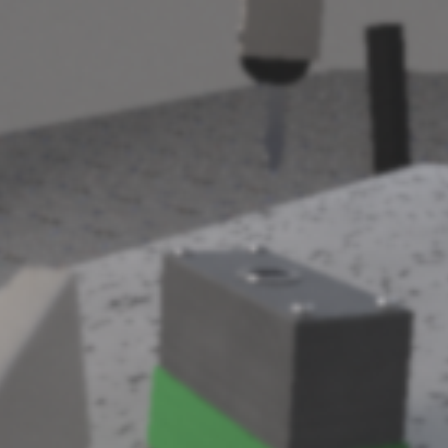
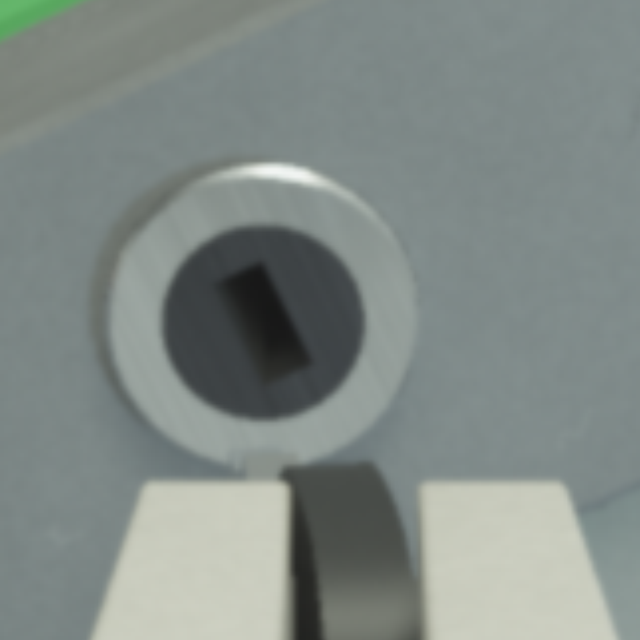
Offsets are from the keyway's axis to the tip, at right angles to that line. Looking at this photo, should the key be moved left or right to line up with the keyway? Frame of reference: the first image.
It should be moved right.

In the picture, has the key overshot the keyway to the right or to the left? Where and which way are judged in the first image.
It has overshot to the left.

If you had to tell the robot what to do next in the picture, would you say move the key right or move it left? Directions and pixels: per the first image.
I'd say move it right.

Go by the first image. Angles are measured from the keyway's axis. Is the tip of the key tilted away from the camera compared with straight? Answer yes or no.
no

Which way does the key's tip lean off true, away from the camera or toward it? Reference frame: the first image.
Toward

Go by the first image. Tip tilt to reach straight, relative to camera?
6° away from the camera.
